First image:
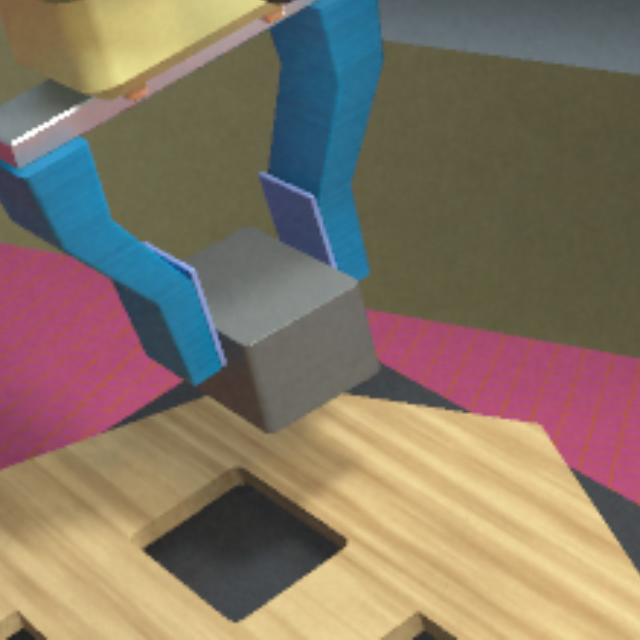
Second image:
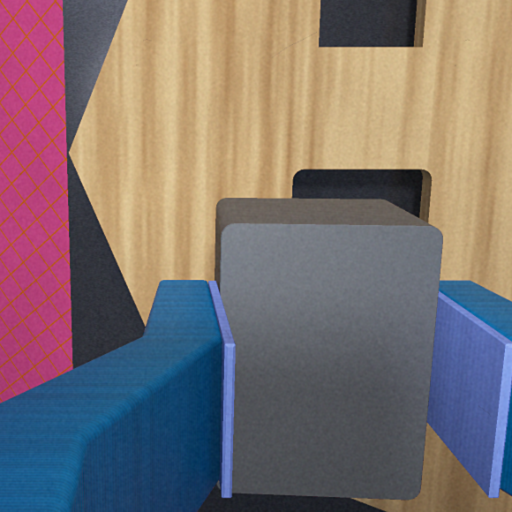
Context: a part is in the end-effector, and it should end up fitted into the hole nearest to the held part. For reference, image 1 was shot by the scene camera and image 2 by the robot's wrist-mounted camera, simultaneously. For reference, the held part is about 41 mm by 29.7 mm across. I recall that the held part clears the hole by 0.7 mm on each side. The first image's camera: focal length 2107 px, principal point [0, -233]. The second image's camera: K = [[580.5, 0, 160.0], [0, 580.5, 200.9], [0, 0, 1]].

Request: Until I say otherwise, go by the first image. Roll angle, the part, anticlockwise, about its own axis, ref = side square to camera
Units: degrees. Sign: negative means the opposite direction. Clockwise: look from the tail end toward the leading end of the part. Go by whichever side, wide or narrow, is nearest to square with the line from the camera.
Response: 28
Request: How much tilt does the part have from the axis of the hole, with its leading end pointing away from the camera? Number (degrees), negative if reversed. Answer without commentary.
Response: -1
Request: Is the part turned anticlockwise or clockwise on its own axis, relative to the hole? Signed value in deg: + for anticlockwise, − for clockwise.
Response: 0
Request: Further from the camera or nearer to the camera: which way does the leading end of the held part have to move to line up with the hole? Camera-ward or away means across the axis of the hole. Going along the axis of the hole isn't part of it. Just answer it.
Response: Nearer
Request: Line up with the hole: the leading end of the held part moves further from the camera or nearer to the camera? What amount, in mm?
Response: 9 mm nearer
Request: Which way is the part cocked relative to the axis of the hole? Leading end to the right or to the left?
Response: Left
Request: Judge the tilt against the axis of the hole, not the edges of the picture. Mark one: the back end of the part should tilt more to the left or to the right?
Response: left
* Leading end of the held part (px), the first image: [270, 368]
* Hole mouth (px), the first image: [236, 540]
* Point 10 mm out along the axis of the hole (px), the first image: [223, 501]
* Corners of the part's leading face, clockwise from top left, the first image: [162, 366], [270, 306], [384, 369], [270, 436]
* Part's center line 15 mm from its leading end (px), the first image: [253, 306]
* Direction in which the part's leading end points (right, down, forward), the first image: [0.26, 0.94, 0.24]
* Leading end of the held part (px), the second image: [298, 313]
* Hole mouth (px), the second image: [357, 261]
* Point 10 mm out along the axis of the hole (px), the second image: [372, 274]
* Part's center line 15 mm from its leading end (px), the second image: [315, 349]
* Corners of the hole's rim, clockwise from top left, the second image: [293, 169], [432, 169], [417, 348], [285, 348]
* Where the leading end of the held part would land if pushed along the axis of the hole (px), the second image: [266, 263]
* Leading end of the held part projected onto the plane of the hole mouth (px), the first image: [309, 487]
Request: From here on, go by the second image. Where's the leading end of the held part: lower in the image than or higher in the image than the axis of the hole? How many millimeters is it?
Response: 1 mm lower
